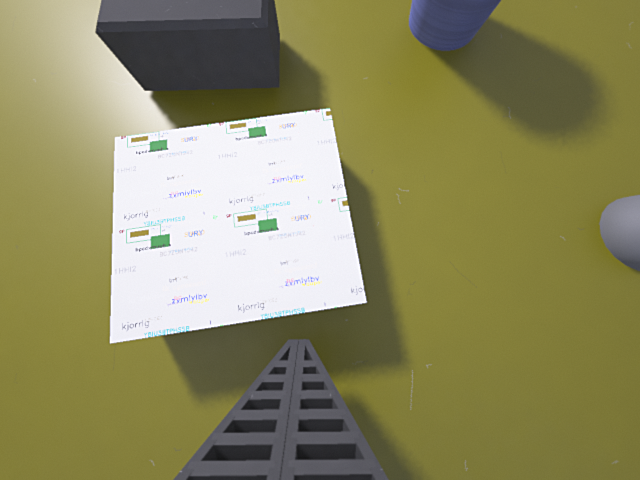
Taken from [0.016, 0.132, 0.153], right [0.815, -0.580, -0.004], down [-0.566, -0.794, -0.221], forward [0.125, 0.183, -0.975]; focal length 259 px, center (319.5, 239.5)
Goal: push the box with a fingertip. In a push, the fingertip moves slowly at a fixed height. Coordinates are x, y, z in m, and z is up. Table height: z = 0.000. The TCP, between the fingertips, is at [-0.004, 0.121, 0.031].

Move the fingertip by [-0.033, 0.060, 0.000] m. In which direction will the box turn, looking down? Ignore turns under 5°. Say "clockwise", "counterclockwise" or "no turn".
clockwise

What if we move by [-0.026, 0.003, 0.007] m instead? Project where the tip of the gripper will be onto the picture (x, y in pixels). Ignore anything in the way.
[239, 381]

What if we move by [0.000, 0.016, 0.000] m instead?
[278, 315]

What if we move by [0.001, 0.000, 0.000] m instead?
[301, 344]

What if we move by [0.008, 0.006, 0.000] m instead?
[306, 322]
